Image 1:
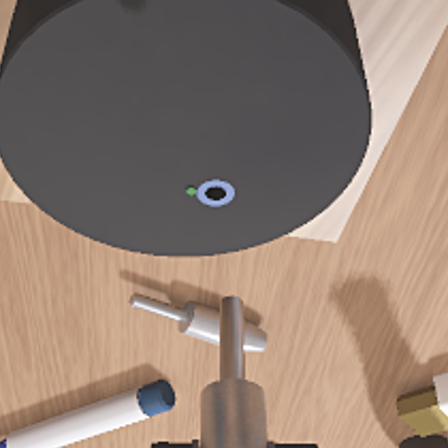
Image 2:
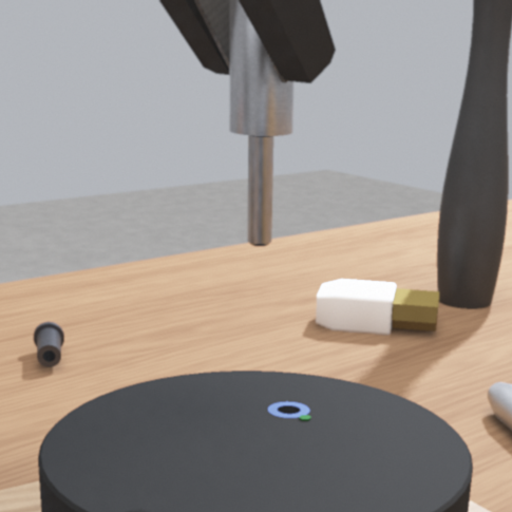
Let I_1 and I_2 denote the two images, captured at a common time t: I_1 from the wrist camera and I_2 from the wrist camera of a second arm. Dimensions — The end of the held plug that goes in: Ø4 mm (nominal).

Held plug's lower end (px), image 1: [231, 300]
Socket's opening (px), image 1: [215, 193]
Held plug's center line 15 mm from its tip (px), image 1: [232, 378]
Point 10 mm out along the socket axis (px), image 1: [216, 232]
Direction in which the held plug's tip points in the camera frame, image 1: [0.02, -0.74, 0.67]
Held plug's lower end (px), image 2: [259, 244]
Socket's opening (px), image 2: [288, 409]
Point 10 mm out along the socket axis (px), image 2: [290, 356]
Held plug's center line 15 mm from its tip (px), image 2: [260, 150]
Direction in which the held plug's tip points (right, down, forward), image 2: [-0.03, 0.92, 0.39]
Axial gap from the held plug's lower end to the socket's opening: 30 mm
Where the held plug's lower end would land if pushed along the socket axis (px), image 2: [255, 415]
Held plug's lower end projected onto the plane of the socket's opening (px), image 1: [227, 171]
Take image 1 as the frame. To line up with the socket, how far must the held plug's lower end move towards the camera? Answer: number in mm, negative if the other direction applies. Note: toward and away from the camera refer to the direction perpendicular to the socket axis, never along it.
-6
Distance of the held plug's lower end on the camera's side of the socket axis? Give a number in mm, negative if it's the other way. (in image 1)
6
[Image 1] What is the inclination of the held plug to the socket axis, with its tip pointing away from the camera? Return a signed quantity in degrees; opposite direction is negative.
1
